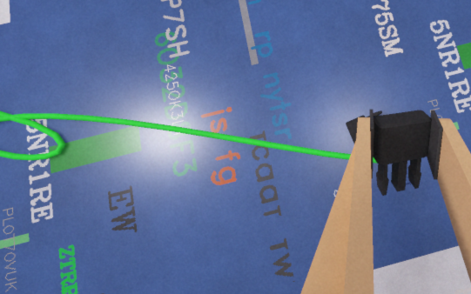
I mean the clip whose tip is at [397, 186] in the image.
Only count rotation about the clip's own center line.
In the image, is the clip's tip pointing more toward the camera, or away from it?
away
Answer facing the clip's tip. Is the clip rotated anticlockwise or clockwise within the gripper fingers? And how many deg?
clockwise, 19°
